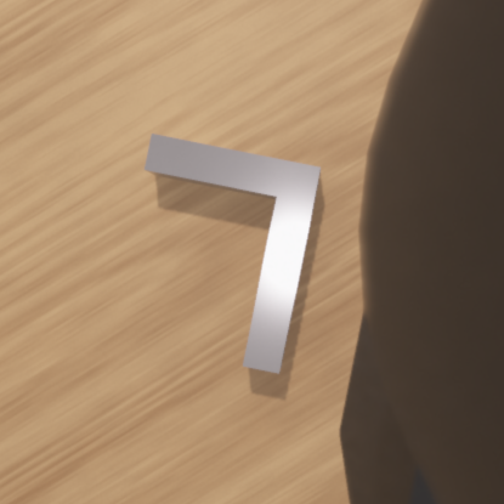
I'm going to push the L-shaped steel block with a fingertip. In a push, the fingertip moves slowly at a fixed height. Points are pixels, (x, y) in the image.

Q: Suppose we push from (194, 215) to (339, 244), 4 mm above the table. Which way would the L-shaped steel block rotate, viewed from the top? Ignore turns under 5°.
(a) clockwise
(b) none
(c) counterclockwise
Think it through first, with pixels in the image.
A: In the image, it goes mostly right.
The center of mass is at (257, 227).
The push's line passes through the center of mass.
Pushing right, through the center of mass, slides it with almost no turn.
Answer: b
